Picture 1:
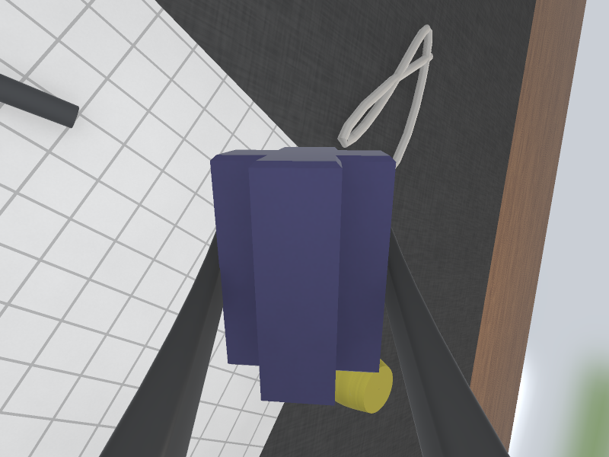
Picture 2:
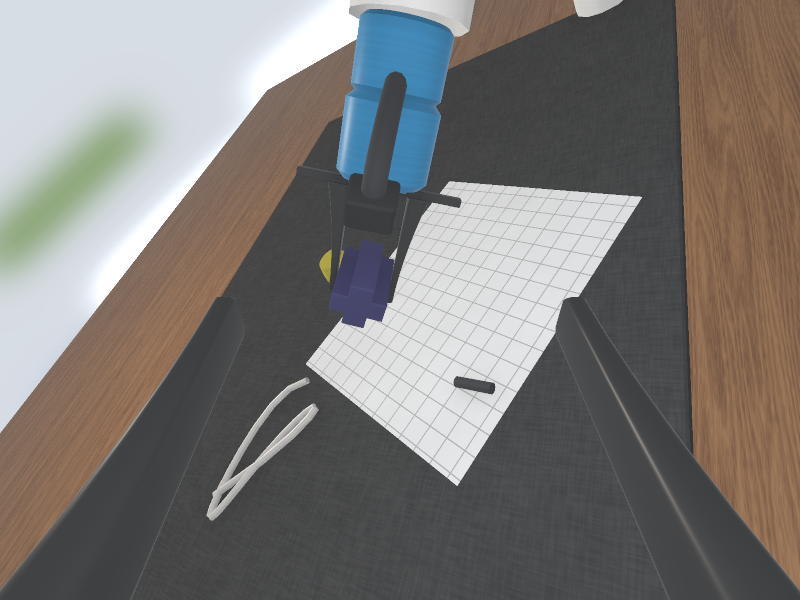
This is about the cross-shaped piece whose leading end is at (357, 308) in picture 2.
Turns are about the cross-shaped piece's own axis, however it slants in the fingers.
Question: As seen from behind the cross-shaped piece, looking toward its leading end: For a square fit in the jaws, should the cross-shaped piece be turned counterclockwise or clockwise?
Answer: clockwise
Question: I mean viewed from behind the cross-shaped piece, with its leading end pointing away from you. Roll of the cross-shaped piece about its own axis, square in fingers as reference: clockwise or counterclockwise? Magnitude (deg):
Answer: counterclockwise, 5°
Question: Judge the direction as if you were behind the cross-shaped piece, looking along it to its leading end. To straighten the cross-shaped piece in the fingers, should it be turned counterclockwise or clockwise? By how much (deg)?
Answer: clockwise, 5°
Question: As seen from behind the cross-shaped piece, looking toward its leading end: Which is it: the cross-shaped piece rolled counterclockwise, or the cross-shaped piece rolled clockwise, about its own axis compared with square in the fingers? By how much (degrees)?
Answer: counterclockwise, 5°
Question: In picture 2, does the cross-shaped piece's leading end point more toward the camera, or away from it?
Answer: toward
